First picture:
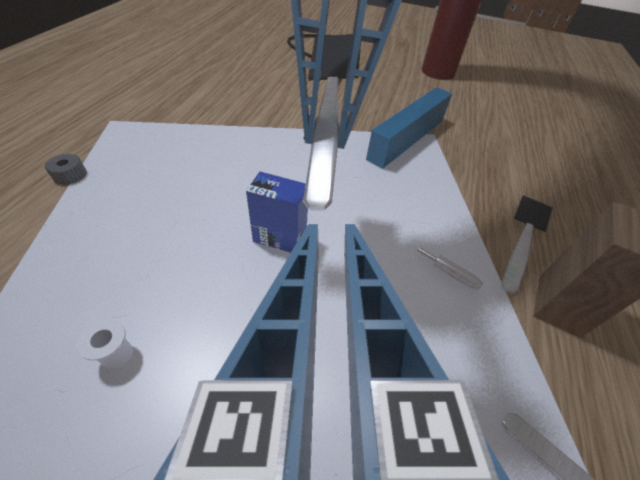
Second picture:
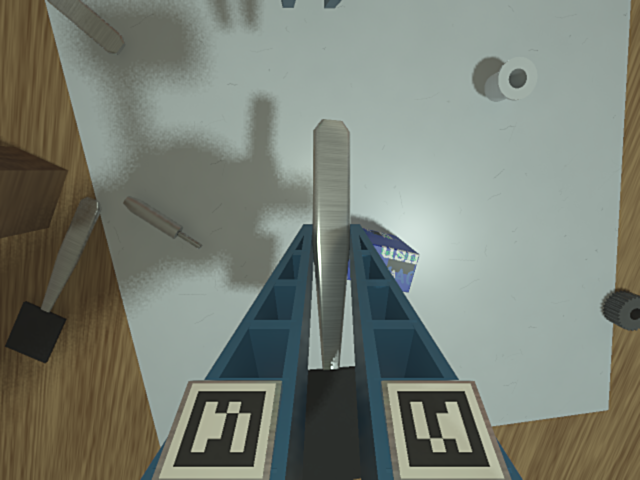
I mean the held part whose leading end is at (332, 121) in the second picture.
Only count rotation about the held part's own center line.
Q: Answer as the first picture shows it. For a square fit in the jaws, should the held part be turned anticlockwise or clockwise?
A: Clockwise

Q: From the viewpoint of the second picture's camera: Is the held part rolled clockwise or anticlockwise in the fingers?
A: Clockwise

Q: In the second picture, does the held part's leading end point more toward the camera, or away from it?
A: Away
